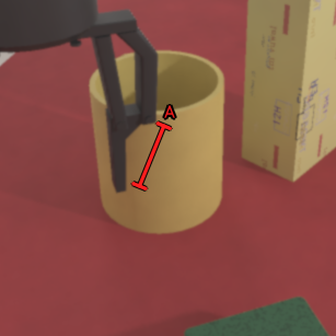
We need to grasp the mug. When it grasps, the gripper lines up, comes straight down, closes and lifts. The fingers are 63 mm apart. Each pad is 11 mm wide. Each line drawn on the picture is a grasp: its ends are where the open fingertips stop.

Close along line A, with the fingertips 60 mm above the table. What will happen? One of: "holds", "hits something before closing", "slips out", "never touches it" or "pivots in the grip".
holds
